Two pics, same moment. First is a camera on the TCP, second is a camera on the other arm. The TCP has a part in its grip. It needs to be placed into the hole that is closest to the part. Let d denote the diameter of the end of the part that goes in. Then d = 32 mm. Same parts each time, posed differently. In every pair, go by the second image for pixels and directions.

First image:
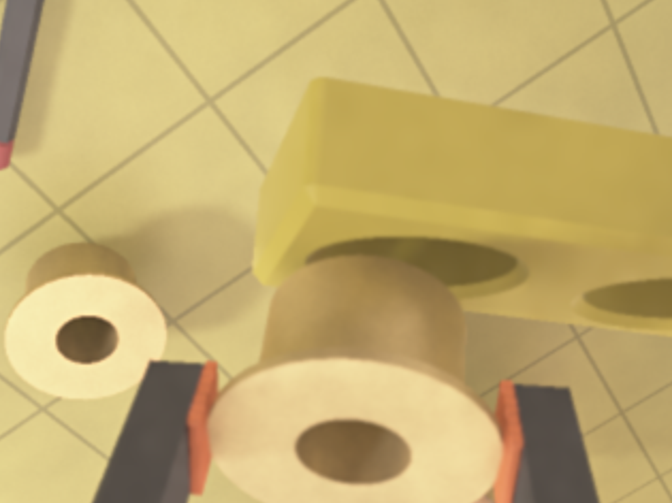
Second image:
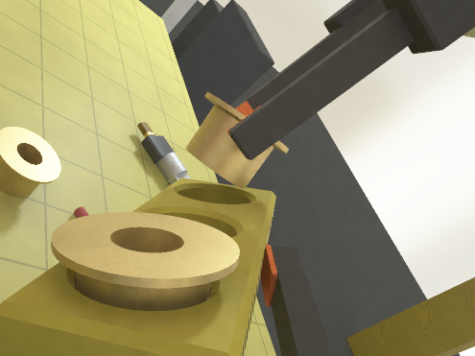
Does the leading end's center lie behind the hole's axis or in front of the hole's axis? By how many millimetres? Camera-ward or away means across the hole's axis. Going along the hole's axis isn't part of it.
Behind, 7 mm
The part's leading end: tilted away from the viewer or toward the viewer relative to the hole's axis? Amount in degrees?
Toward, 5 deg
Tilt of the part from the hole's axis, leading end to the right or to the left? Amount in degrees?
Left, 28 deg
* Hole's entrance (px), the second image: (214, 192)
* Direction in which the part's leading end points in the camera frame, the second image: [-0.56, 0.79, 0.24]

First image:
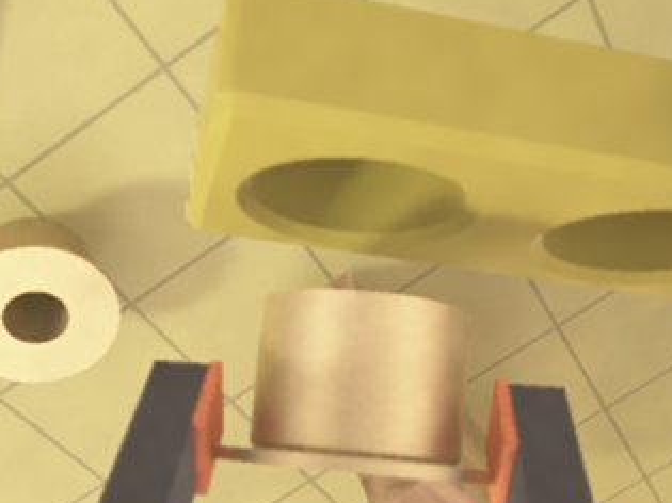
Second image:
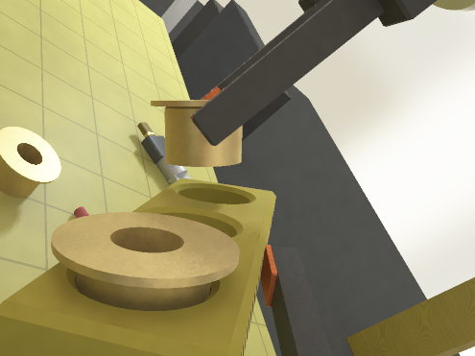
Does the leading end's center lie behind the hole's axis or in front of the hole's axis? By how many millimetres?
In front, 3 mm
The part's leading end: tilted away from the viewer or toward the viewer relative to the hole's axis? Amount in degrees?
Toward, 1 deg
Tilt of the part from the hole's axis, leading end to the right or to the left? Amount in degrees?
Right, 6 deg
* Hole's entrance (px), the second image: (214, 192)
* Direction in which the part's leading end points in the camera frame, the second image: [0.01, 0.96, 0.29]
